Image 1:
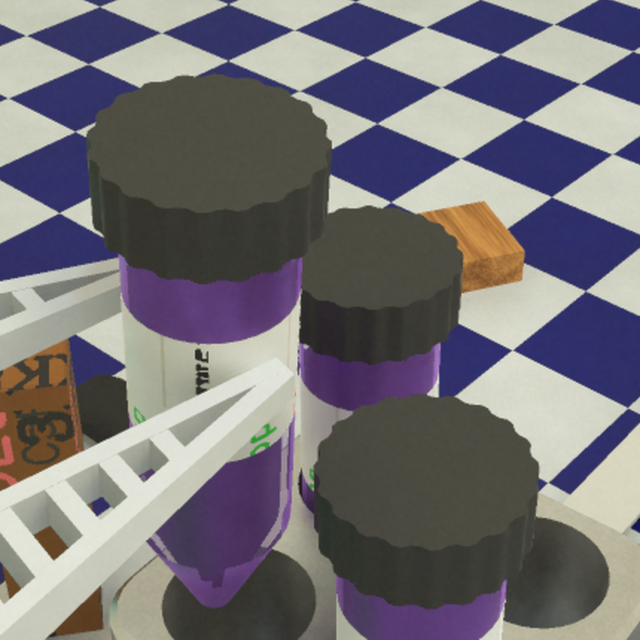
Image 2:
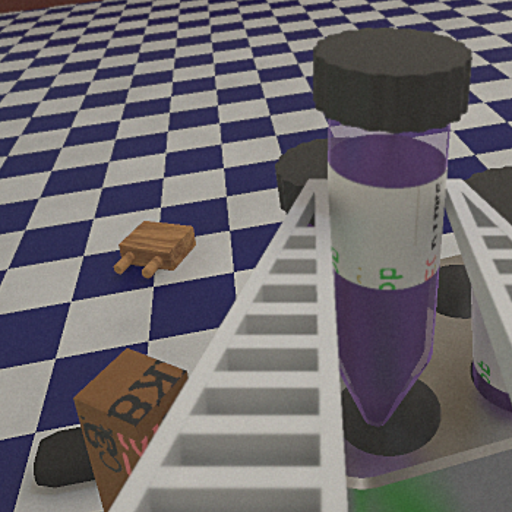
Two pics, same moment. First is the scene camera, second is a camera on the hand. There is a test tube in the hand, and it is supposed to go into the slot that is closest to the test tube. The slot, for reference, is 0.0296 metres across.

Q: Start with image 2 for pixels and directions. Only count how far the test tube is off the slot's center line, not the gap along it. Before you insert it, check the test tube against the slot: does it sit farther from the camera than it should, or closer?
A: Closer

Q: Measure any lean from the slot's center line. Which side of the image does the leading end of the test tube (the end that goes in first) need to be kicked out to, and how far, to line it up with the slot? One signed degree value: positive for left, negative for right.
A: -6°

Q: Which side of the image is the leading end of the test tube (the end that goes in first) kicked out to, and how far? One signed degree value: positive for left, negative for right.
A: 6°

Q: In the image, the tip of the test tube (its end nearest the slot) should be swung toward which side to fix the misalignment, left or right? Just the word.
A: right

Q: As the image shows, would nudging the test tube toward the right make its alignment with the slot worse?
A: No

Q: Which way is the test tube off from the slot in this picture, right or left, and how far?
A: Left, 3.3 mm
